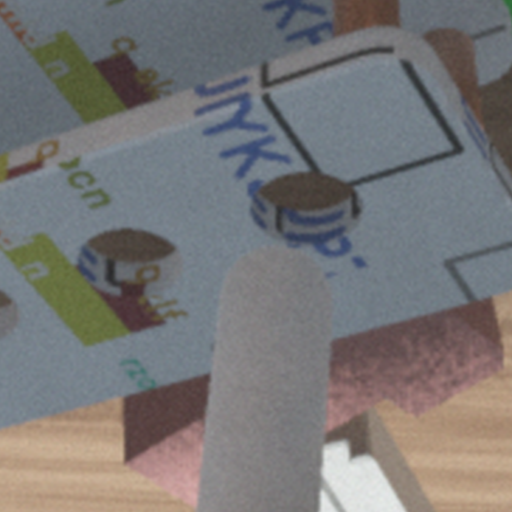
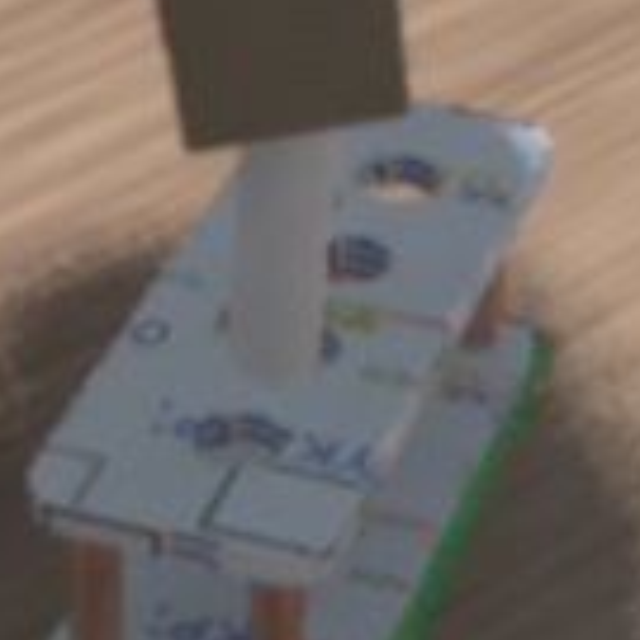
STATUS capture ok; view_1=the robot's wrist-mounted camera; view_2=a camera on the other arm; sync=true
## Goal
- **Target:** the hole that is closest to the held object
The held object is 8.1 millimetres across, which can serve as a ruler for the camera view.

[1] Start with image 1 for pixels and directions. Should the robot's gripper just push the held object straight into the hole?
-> No. Swing the held object's tail end 4.3 degrees right, pivoting on its tip. Move the held object 2.0 mm right and 1.7 mm away from the camera. Then guide it straight in.
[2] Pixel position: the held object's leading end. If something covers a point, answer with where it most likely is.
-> (280, 258)
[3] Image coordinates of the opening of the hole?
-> (306, 209)
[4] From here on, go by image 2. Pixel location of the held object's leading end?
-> (270, 380)
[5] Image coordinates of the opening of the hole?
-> (238, 439)
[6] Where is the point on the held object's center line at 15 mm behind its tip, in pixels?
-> (281, 228)
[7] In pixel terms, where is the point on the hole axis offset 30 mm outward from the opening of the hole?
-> (248, 148)
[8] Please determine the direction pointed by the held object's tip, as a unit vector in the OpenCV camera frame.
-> [-0.05, 0.80, 0.60]
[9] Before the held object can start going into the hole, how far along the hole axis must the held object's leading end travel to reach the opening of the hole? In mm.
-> 6.4 mm
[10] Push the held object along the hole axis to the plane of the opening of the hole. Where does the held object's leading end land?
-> (268, 438)
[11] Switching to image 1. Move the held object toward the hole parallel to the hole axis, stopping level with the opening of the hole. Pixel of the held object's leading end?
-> (279, 194)
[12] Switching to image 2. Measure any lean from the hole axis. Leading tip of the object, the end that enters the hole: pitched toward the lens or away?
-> Toward the lens
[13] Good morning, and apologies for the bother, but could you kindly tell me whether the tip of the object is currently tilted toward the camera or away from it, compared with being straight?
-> Toward
